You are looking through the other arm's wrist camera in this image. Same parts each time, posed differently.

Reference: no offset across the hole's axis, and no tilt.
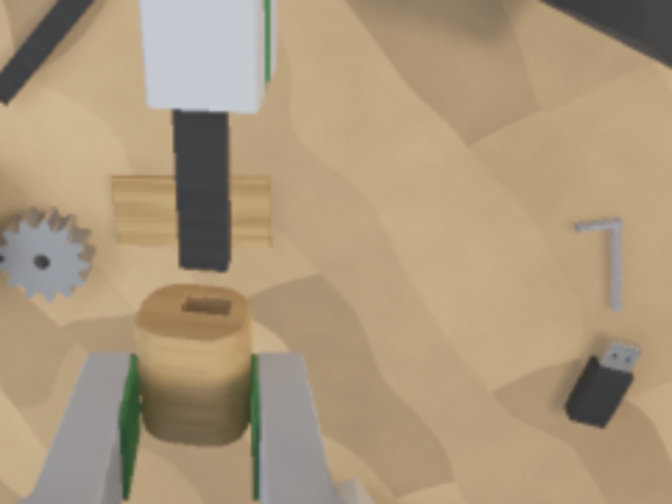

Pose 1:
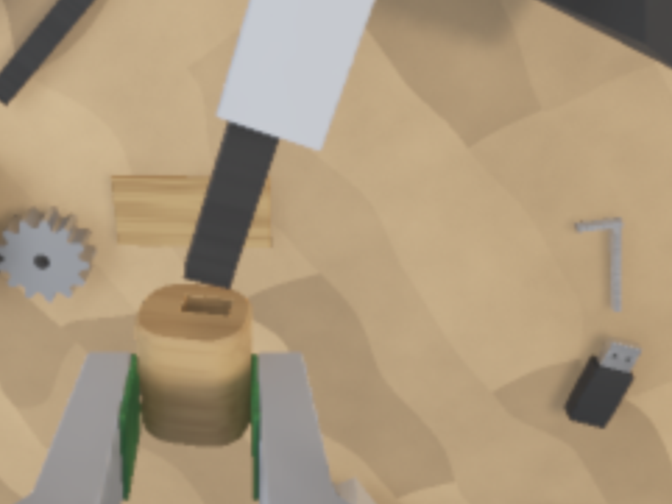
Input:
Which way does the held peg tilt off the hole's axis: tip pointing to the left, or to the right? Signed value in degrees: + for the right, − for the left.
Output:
-17

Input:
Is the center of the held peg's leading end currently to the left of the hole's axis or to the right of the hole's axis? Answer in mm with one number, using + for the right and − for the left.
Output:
0.0

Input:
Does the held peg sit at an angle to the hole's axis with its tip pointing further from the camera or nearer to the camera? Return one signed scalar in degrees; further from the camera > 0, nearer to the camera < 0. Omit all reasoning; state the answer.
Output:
-1

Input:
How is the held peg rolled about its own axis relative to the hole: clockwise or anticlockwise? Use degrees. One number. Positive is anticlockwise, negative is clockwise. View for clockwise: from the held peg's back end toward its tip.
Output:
13

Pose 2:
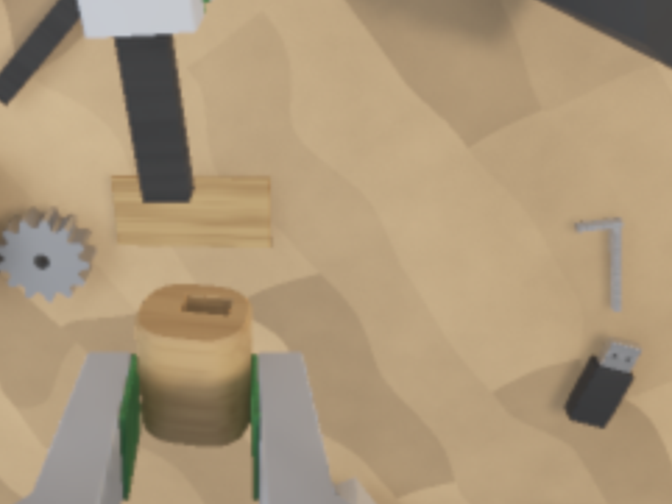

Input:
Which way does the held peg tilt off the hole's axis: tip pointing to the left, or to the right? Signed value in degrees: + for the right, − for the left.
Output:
5

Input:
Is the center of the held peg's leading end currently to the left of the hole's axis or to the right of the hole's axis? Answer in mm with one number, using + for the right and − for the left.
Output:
-6.7

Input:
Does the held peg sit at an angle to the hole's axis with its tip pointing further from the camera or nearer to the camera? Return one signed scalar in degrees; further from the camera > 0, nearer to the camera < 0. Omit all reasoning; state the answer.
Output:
2

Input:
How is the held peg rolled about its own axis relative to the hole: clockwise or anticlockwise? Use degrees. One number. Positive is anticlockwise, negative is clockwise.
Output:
3

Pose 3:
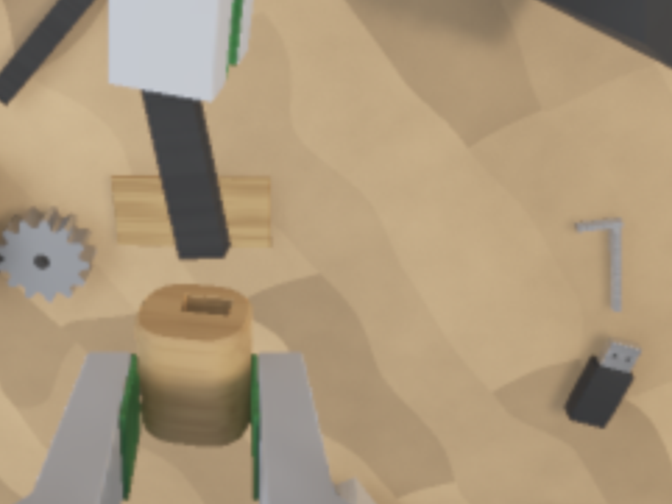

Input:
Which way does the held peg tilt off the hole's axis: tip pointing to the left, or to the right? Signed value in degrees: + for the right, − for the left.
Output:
9

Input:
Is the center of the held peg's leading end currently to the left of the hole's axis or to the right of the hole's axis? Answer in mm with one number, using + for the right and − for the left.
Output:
0.0

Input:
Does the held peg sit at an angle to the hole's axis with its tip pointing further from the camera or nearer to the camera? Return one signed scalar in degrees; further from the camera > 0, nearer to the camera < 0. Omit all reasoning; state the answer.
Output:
-6

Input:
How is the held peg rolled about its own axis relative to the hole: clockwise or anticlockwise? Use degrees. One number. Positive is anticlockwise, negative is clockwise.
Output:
-3

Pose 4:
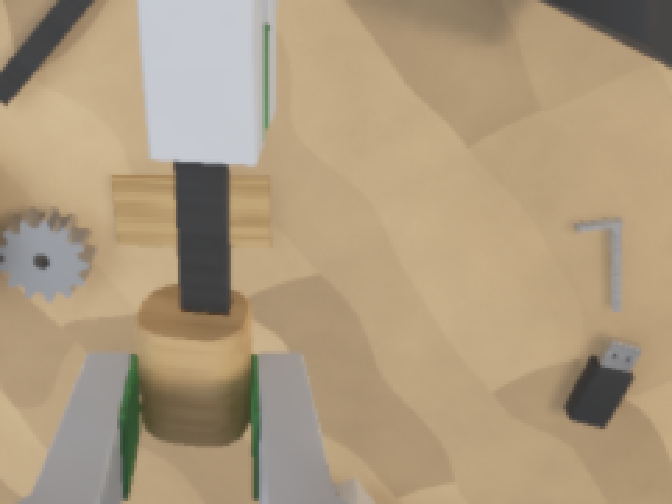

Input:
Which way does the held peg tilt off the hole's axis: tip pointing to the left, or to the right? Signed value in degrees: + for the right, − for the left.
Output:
0

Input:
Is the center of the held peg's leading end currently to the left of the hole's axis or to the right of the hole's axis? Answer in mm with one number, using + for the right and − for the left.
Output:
-0.2

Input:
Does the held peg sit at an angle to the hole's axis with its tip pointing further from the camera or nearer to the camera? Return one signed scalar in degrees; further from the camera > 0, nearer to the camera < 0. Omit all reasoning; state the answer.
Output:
0

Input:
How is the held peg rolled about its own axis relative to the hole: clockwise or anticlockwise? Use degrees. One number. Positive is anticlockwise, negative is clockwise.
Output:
0

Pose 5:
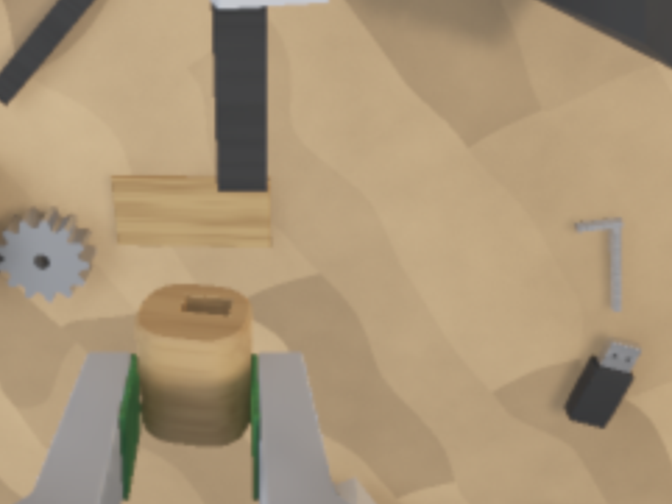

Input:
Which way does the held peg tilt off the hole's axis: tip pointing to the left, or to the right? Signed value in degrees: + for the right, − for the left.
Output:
0

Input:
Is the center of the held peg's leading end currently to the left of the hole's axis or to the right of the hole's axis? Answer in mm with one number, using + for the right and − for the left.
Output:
7.7

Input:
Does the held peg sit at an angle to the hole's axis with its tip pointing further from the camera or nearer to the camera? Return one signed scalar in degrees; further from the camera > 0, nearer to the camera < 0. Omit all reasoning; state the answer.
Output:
-2

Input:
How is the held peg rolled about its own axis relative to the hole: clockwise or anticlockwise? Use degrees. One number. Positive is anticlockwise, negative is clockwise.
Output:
5
